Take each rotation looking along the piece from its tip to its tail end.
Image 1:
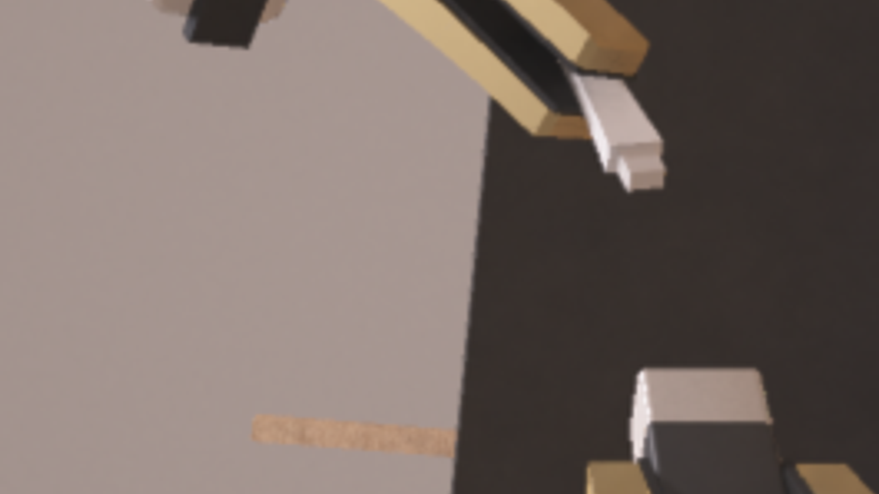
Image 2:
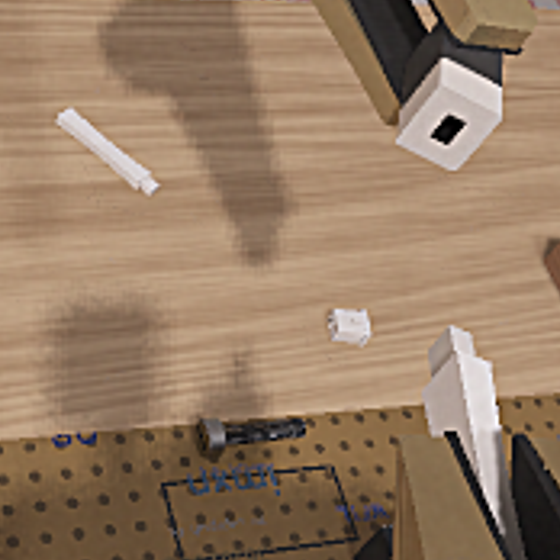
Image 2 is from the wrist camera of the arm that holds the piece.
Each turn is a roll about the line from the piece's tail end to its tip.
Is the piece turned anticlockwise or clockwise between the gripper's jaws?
anticlockwise
